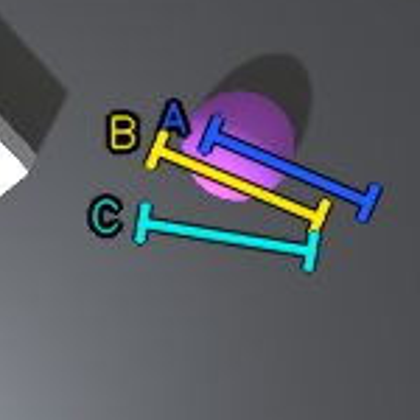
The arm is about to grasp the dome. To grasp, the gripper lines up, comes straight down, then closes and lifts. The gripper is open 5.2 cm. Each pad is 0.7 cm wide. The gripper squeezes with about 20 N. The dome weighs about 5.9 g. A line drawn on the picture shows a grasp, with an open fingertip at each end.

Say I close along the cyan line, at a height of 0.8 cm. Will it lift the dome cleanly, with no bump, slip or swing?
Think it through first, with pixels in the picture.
Open fingertips: [142, 223] and [311, 251]
Way in: clear.
Between the pads: nothing. They close 0.9 cm to the side of it.
Answer: No
